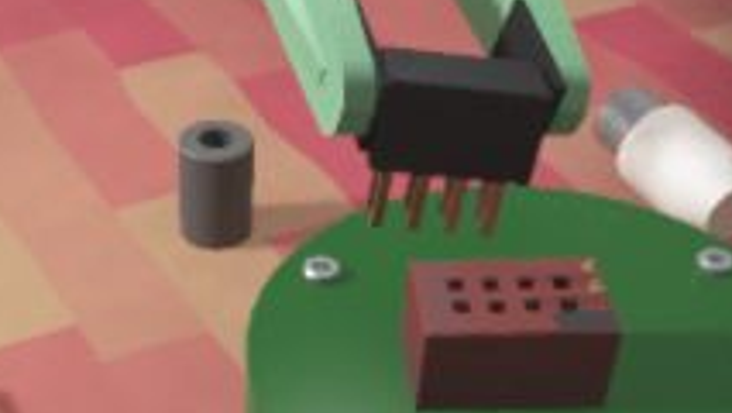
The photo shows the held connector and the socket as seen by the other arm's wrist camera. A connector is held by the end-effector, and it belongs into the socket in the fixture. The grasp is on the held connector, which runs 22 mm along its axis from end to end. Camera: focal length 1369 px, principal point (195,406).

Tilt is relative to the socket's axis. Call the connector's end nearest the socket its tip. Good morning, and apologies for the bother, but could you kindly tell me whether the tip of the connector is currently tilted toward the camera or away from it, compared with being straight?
Toward
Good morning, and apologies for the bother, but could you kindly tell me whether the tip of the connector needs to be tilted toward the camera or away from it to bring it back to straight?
Away
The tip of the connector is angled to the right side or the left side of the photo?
It is angled to the left side.
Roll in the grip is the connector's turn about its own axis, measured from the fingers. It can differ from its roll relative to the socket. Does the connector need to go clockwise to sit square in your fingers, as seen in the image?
No
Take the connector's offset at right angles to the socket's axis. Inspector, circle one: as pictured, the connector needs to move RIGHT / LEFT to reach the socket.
Right
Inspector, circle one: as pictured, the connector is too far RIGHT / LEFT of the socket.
Left
